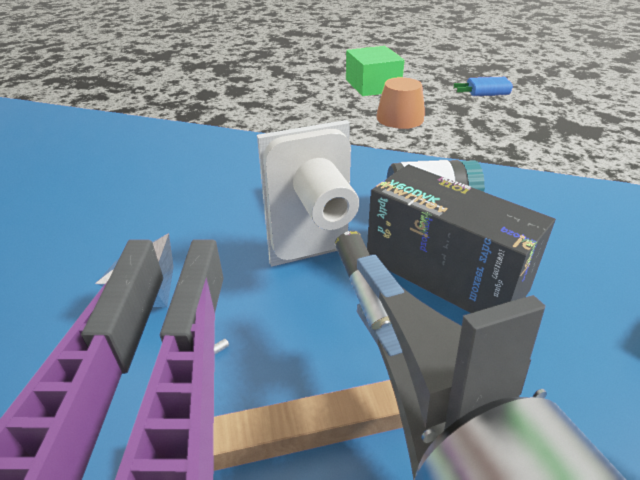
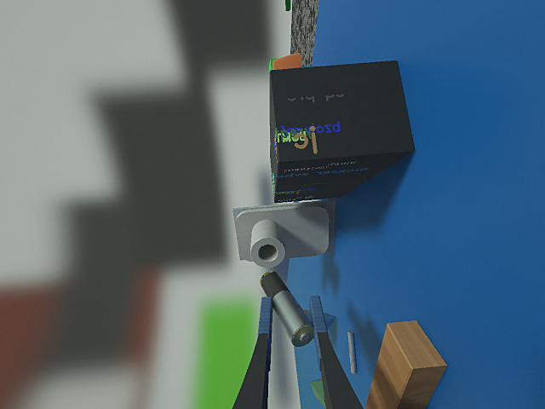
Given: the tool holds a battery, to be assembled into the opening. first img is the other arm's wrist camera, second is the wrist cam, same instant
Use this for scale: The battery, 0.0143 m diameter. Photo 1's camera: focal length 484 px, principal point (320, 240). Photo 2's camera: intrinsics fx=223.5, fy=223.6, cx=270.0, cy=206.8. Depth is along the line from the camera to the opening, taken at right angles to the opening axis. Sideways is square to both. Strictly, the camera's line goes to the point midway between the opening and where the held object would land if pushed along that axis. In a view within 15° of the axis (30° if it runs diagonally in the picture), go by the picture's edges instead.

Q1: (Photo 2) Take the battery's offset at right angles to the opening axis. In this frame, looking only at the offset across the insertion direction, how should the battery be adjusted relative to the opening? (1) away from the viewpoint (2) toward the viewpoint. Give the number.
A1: 2
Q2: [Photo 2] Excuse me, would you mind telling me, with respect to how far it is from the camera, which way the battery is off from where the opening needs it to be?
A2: Too far from the camera
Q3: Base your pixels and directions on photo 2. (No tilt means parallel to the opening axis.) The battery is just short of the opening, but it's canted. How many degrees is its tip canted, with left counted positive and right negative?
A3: +18.9°
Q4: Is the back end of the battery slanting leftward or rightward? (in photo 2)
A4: It slants rightward.
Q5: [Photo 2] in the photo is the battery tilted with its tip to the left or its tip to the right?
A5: left
